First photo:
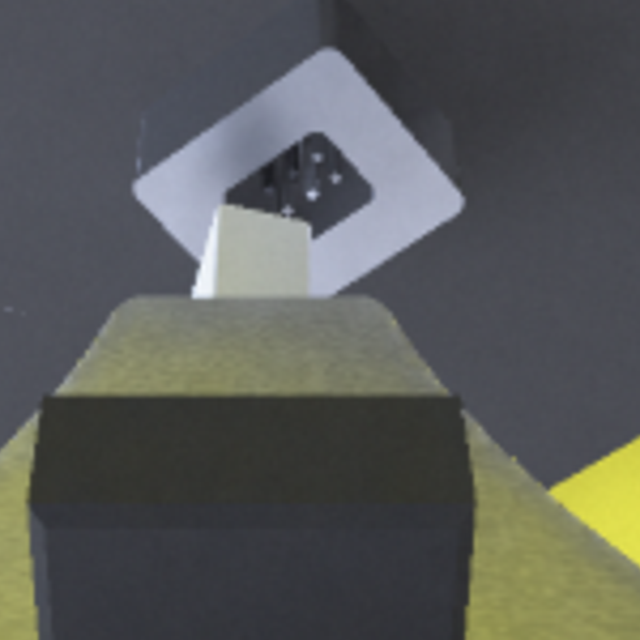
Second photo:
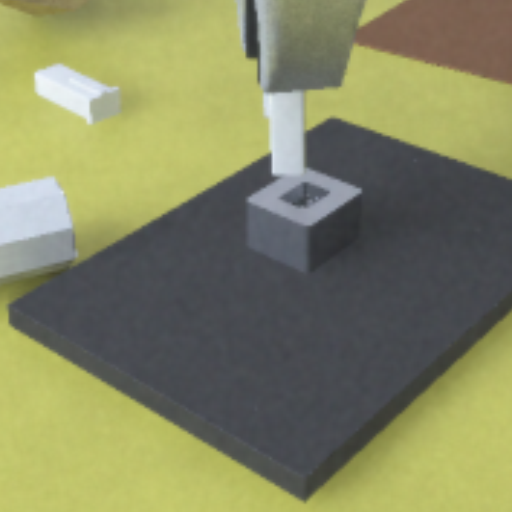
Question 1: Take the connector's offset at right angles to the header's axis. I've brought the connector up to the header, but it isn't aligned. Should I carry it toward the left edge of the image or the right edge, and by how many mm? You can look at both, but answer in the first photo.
The right edge, 4 mm
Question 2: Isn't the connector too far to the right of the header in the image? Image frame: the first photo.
No
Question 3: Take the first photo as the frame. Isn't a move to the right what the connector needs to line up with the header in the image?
Yes
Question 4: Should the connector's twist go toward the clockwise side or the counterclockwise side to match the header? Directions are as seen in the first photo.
clockwise
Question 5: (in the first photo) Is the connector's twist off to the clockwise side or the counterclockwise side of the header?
counterclockwise
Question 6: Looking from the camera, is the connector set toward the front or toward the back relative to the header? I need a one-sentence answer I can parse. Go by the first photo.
It is set toward the back.
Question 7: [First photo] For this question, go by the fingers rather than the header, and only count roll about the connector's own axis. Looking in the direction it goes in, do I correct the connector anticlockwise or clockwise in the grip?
anticlockwise
